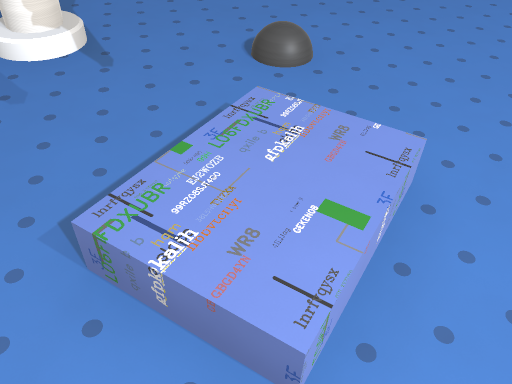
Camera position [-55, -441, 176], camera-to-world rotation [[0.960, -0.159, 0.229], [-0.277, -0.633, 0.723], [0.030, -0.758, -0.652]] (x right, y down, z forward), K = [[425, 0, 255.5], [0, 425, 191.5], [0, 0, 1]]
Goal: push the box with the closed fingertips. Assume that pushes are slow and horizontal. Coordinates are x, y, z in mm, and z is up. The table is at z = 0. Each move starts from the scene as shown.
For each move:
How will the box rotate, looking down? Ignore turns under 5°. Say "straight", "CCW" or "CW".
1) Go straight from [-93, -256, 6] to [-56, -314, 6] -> CCW
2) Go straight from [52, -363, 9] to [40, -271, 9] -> CCW
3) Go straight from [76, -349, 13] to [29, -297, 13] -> straight
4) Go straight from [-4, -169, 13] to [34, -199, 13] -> CW
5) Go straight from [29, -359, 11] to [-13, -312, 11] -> CW
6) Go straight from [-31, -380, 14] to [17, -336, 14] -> CCW
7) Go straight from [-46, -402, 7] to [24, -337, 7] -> CCW
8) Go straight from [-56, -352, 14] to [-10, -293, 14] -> straight
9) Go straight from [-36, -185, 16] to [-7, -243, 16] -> straight
